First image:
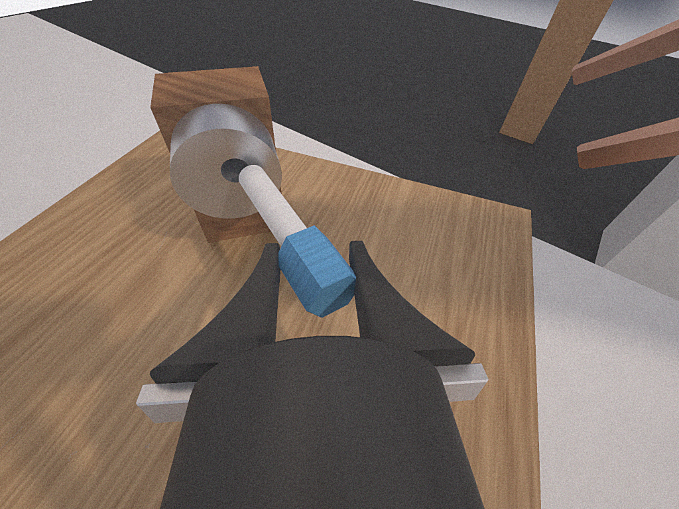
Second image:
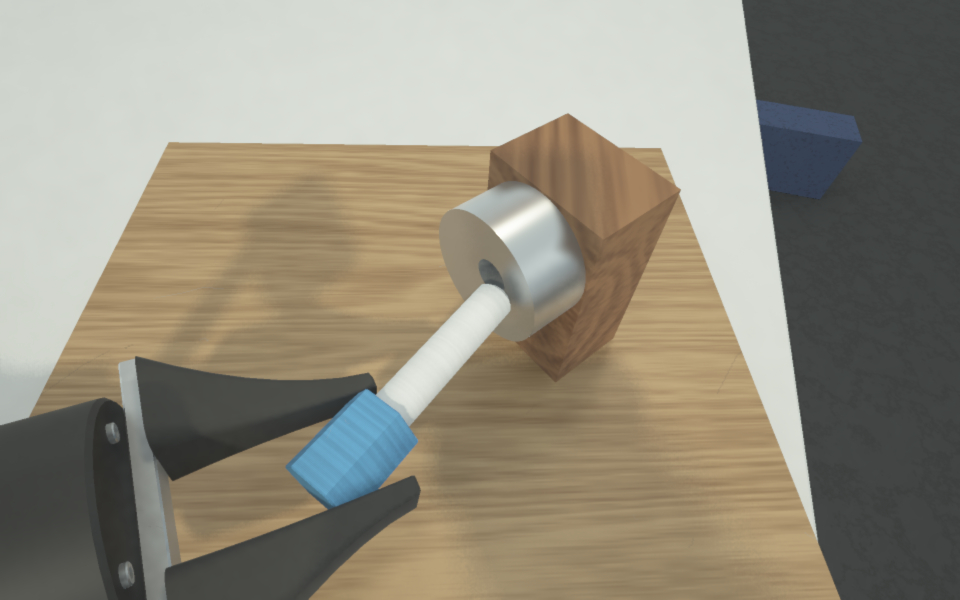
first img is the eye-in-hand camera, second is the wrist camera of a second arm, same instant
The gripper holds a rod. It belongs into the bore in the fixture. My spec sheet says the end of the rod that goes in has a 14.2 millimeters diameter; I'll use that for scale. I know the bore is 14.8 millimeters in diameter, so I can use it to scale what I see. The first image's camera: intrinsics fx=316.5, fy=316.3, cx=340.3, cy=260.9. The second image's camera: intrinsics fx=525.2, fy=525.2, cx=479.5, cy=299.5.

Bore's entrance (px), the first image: (235, 170)
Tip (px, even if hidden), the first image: (250, 174)
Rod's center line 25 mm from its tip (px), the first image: (269, 202)
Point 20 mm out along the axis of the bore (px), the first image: (239, 194)
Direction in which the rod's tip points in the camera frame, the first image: [-0.52, -0.68, 0.52]
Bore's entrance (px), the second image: (491, 277)
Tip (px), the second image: (497, 295)
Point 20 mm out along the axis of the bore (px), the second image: (447, 303)
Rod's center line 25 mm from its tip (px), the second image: (455, 341)
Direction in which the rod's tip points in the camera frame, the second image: [0.59, -0.63, 0.51]
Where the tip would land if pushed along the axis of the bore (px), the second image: (503, 292)
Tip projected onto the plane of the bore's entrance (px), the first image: (249, 172)

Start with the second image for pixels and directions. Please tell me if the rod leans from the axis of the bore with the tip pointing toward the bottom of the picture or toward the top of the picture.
Up

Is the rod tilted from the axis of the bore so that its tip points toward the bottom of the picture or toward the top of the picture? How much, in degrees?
13° up

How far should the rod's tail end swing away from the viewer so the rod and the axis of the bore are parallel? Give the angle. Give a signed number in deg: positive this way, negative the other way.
7

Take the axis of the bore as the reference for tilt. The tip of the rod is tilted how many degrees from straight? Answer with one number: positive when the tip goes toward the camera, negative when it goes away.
-7°

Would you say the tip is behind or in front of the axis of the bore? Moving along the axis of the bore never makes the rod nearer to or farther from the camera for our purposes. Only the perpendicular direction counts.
In front
